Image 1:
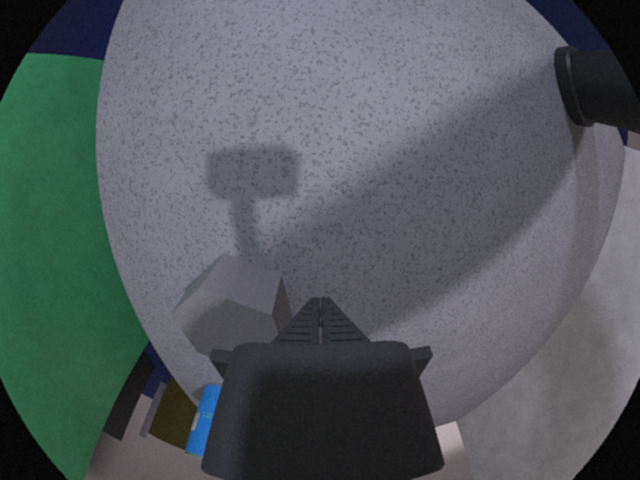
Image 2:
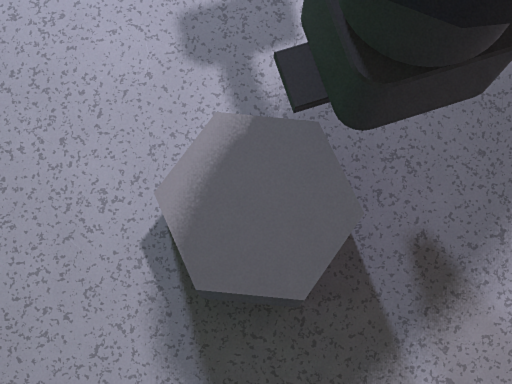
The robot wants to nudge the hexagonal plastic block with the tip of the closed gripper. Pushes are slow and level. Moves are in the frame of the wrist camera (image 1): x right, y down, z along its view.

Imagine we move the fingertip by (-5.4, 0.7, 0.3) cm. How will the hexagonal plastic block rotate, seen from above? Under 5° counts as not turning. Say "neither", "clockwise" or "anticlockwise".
anticlockwise
